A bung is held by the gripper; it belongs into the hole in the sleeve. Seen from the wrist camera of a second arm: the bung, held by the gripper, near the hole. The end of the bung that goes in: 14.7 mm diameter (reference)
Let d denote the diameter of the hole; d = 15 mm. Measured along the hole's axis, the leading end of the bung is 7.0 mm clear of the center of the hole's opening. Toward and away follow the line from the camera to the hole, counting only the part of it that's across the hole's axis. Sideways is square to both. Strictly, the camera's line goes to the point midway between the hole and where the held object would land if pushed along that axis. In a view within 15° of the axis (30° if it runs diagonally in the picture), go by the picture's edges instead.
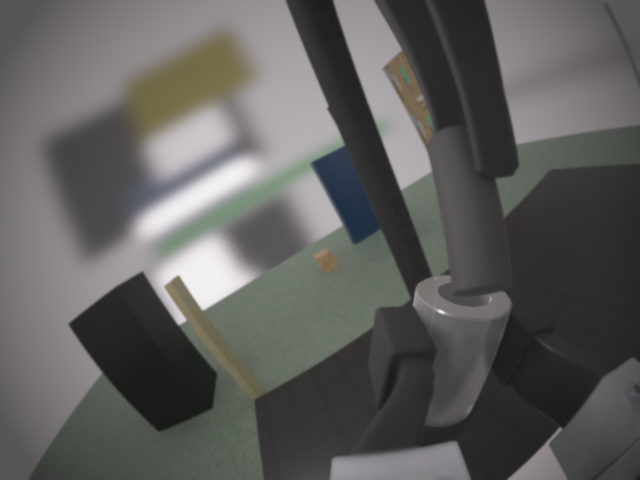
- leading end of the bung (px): [482, 291]
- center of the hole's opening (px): [464, 293]
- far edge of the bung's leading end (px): [485, 294]
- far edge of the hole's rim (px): [467, 283]
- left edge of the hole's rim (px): [438, 288]
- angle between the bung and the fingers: 36°
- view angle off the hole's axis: 67°
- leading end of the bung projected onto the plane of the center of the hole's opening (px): [475, 320]
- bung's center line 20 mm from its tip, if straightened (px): [496, 192]
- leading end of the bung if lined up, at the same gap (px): [469, 268]
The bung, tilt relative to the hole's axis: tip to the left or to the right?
right
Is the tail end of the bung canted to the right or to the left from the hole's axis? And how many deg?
left, 17°
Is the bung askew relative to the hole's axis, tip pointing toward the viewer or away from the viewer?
toward
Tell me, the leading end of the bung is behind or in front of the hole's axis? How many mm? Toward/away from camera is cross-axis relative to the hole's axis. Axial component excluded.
in front, 13.3 mm
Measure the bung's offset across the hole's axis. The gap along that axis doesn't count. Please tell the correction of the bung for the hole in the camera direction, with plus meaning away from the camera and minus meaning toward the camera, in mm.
+13.3 mm
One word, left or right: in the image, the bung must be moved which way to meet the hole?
left
